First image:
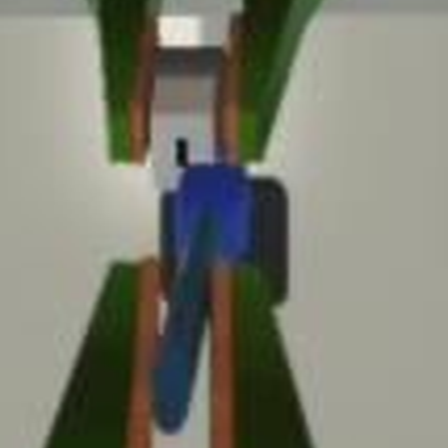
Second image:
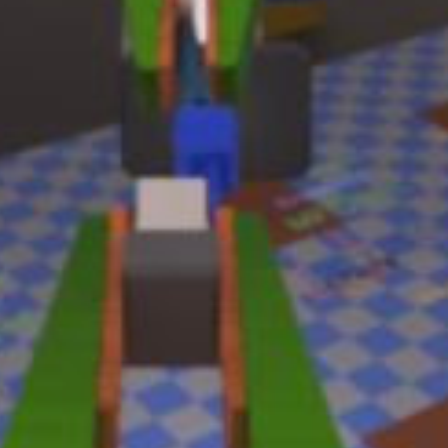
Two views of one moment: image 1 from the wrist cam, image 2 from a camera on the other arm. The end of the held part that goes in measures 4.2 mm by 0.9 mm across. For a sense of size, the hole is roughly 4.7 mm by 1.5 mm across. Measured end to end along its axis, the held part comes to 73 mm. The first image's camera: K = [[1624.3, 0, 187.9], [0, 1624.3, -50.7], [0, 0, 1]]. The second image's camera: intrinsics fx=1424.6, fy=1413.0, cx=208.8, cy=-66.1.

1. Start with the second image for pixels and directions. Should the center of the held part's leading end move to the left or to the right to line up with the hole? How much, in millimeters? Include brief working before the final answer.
Tip at (218, 213), hole at (171, 215)
Gap along the axis ≈ 0.4 mm
Pushed straight in, it lands at (218, 214)
Its miss has a component of 46.4 px to the right
Scale that way ≈ 7.12 px/mm
Offset = 46.4 / 7.12 = 6.5 mm
So: 6.5 mm left
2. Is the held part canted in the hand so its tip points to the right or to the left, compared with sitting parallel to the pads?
right
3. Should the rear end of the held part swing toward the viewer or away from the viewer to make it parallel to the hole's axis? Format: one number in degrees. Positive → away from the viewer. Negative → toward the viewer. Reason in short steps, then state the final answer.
Tip at (218, 213)
50 mm back along its center line: (193, 82)
If it were straight, that would be at (209, 54)
The difference has a component of 27.0 px away from the viewer
At about 5.09 px/mm, that's 27.0 / 5.09 = 5.3 mm
Its rear end leans asin(5.3 / 50) = 6° that way, so its tip points toward the viewer
So: -6
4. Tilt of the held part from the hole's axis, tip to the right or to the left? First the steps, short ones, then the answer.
Tip at (218, 213)
50 mm back along its center line: (193, 82)
If it were straight, that would be at (209, 54)
The difference has a component of 16.6 px to the left
At about 5.75 px/mm, that's 16.6 / 5.75 = 2.9 mm
Its rear end leans asin(2.9 / 50) = 3° that way, so its tip points to the right
So: right
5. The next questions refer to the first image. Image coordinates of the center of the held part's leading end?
(225, 155)
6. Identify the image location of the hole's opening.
(182, 152)
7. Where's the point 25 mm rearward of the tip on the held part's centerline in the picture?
(210, 219)
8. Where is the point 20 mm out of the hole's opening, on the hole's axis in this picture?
(174, 217)
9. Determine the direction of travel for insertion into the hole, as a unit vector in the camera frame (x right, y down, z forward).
[0.05, -0.32, 0.95]
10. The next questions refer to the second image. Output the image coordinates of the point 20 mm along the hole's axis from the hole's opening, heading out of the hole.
(171, 143)
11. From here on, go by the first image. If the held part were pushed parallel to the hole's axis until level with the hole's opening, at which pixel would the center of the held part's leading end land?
(225, 153)
